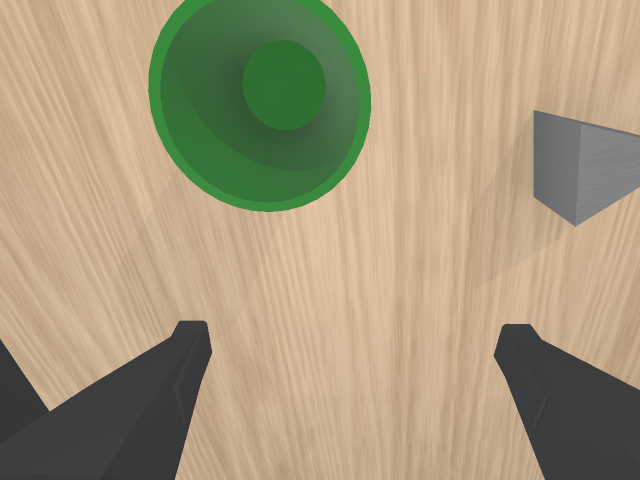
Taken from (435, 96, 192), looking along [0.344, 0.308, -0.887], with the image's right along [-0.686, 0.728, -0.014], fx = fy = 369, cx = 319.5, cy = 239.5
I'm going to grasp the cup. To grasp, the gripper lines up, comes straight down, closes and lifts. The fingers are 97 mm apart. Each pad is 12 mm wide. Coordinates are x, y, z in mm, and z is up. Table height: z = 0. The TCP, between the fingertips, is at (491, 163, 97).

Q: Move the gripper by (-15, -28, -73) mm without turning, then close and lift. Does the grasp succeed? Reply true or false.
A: false
